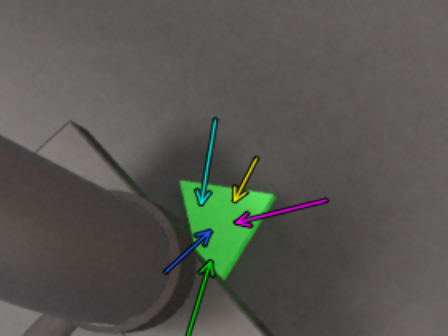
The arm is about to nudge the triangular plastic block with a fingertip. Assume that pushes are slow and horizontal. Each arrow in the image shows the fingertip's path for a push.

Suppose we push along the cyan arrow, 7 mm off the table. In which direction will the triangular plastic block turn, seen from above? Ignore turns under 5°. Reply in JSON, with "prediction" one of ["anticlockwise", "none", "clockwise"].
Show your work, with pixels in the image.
The push goes from (215, 119) to (201, 203).
In the image, it goes mostly down.
The center of mass is at (222, 225).
The push's line passes left of the center of mass.
Pushing down, left of the center of mass, turns it counterclockwise.
Answer: {"prediction": "anticlockwise"}
